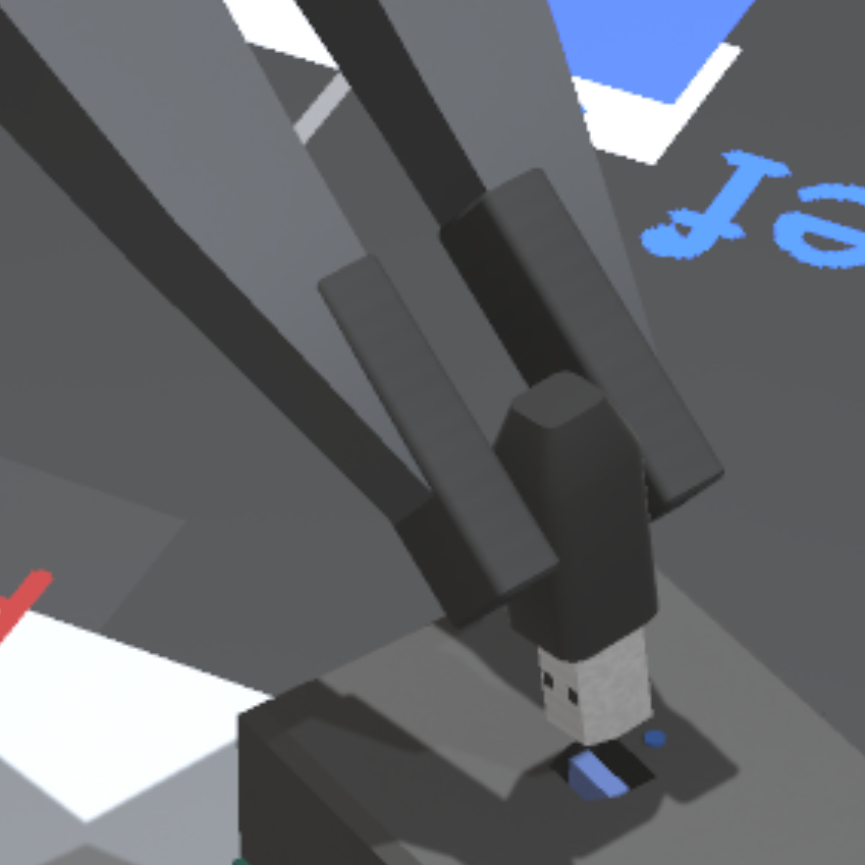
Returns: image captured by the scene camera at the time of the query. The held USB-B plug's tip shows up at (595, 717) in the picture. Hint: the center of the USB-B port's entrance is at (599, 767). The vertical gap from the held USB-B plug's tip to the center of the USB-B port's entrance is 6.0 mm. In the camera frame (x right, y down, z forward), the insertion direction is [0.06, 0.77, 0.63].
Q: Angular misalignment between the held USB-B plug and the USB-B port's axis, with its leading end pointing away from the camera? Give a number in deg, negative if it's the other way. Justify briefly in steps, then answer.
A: Leading end at (595, 717)
30 mm back along its center line: (565, 466)
If it were straight, that would be at (602, 479)
The difference has a component of 14.2 px away from the camera
At about 7.16 px/mm, that's 14.2 / 7.16 = 2.0 mm
Its back end leans asin(2.0 / 30) = 4° that way, so its leading end points toward the camera
So: -4
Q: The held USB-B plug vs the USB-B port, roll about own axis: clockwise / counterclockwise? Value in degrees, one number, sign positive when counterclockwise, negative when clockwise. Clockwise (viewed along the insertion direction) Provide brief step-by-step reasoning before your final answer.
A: Across its leading end, its midline runs from (566, 735) to (624, 699)
Matched to the USB-B port, that would run from (564, 733) to (626, 700)
So it's rolled about 4° counterclockwise
So: +4
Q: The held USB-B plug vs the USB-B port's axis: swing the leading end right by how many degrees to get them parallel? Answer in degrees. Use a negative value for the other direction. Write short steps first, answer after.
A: Leading end at (595, 717)
30 mm back along its center line: (565, 466)
If it were straight, that would be at (602, 479)
The difference has a component of 37.5 px left
At about 10.96 px/mm, that's 37.5 / 10.96 = 3.4 mm
Its back end leans asin(3.4 / 30) = 7° that way, so its leading end points right
So: -7
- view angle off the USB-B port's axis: 46°
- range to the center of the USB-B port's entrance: 62.0 cm
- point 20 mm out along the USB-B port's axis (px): (603, 612)
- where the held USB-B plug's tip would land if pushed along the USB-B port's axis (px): (594, 762)
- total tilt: 8°
